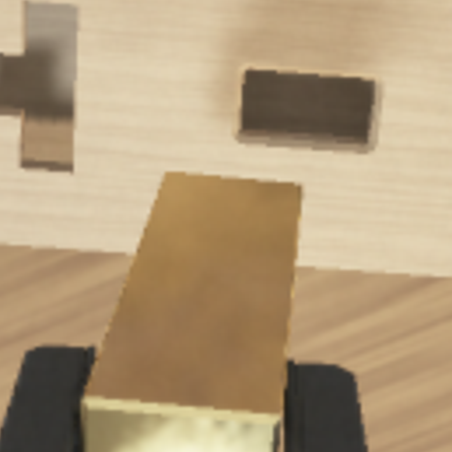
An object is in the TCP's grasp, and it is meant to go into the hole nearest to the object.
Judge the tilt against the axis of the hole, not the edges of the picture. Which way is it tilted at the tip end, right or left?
right
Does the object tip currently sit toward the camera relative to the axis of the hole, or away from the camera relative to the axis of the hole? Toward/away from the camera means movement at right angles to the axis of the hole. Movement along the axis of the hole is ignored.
Away
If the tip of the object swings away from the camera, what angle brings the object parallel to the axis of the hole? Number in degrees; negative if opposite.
-0.8
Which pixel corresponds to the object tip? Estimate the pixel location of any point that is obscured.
(232, 208)
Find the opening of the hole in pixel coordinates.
(307, 109)
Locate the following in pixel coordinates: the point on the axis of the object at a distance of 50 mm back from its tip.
(203, 337)
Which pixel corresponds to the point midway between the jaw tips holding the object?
(190, 368)
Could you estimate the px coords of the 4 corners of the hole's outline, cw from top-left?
(243, 70), (377, 80), (369, 147), (238, 137)
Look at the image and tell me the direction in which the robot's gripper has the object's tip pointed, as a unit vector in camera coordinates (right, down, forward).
[0.03, -0.38, 0.92]
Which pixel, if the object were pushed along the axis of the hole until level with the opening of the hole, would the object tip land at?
(233, 162)
